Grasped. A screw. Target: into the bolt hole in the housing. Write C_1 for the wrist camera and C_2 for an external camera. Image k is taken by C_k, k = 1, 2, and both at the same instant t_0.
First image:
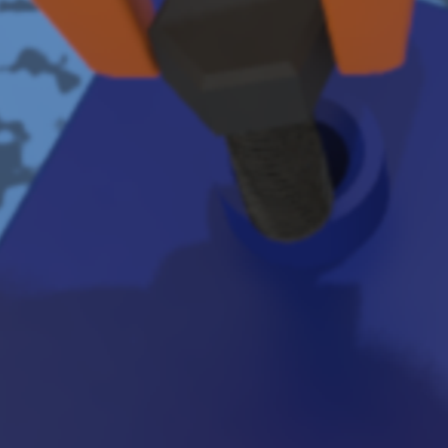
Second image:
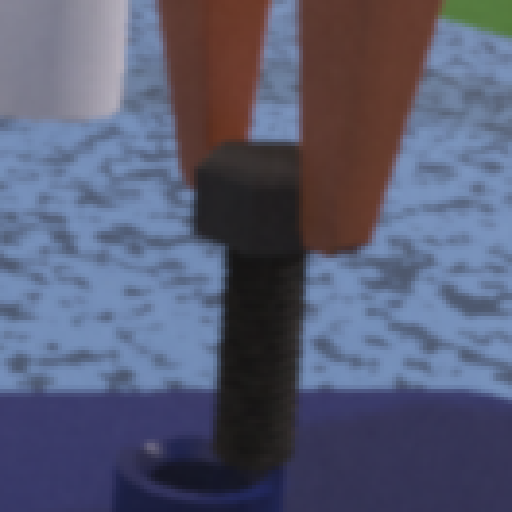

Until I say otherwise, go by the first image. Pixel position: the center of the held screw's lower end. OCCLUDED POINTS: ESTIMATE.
(290, 205)

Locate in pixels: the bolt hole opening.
(297, 152)

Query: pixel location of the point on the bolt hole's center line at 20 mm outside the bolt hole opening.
(273, 56)

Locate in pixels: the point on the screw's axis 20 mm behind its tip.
(264, 106)

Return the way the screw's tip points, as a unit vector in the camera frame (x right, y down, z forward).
[0.00, 0.49, 0.87]

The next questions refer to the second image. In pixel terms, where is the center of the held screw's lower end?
(252, 453)

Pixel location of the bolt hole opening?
(201, 464)

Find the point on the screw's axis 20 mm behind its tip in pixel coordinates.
(263, 293)

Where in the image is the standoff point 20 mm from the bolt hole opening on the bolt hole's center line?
(215, 301)

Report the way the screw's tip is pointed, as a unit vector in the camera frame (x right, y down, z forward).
[-0.06, 0.97, 0.25]

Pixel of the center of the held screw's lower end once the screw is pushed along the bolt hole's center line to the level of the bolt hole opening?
(252, 455)

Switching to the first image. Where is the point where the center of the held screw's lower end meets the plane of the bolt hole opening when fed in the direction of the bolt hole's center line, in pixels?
(290, 207)

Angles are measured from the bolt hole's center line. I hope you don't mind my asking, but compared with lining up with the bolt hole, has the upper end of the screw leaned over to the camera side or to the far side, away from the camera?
Far side

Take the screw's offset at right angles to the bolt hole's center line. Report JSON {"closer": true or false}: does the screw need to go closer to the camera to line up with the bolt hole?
{"closer": false}
